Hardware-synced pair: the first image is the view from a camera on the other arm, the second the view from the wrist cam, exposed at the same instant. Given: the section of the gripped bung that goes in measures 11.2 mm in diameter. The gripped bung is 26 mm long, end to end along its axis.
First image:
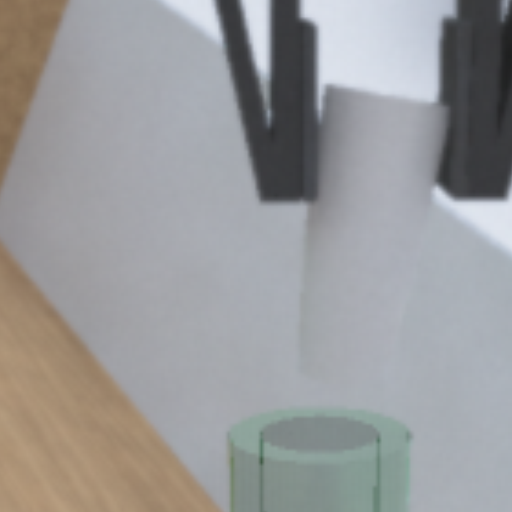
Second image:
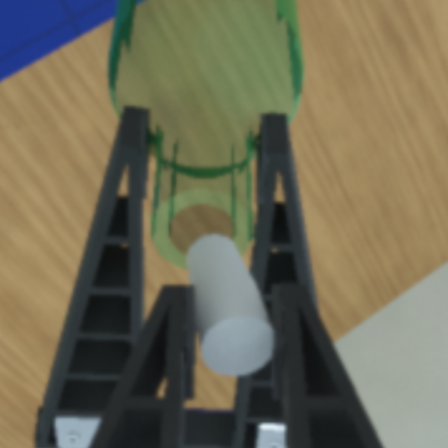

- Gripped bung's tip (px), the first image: [339, 377]
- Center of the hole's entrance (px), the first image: [319, 433]
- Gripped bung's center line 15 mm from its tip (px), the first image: [366, 219]
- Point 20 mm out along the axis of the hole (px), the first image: [320, 227]
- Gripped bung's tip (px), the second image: [212, 255]
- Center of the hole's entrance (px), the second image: [201, 231]
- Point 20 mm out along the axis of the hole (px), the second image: [200, 304]
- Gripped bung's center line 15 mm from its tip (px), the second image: [226, 305]
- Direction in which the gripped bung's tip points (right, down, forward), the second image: [-0.16, -0.60, 0.79]
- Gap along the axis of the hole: 5.9 mm
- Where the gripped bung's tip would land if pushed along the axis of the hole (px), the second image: [212, 235]
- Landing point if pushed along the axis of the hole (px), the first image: [338, 435]
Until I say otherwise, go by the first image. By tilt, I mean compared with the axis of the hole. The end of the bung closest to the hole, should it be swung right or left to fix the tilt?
It should be swung right.
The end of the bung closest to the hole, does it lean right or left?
It leans left.
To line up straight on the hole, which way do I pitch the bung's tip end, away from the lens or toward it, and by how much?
Away from the lens, 5°
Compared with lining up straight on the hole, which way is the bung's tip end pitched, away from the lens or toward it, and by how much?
Toward the lens, 5°
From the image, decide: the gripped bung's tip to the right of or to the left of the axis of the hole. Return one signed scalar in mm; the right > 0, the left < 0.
1.9
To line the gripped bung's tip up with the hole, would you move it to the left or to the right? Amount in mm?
1.9 mm left
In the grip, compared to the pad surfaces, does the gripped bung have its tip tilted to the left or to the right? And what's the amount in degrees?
10 degrees left
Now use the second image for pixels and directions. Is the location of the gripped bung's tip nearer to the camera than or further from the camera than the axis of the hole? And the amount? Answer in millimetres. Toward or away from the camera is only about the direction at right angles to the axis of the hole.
0.8 mm further
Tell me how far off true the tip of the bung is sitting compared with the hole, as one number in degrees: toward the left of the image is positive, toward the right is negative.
10°
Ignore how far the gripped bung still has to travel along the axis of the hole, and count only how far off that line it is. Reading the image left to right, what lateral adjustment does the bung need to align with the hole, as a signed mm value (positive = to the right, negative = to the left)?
-1.9 mm
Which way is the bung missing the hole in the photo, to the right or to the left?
It's missing it to the right.
